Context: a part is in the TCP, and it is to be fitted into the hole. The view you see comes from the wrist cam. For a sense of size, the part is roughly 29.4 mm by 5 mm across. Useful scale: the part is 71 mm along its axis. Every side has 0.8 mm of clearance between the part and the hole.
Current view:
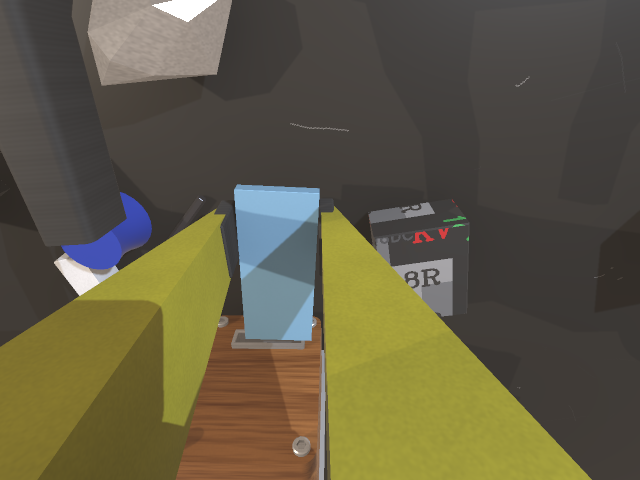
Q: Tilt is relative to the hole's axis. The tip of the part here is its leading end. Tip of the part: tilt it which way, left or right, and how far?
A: 4° to the right
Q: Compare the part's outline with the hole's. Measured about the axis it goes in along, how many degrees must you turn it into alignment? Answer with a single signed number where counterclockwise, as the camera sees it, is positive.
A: -2 degrees
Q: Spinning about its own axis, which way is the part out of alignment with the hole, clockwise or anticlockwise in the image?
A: It's out anticlockwise.
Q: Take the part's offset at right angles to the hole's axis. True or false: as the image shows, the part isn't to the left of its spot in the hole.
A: True
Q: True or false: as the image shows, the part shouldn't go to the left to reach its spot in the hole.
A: False
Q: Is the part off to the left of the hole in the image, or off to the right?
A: It's off to the right.
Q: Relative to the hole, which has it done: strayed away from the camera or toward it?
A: toward
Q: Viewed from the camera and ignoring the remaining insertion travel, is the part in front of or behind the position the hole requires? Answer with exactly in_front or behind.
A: in_front
